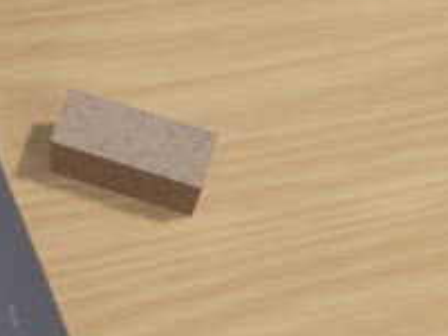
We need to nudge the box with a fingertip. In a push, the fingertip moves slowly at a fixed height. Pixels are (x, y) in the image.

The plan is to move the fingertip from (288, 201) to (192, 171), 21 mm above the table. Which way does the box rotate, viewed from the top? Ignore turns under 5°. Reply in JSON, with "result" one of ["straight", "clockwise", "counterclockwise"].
{"result": "straight"}
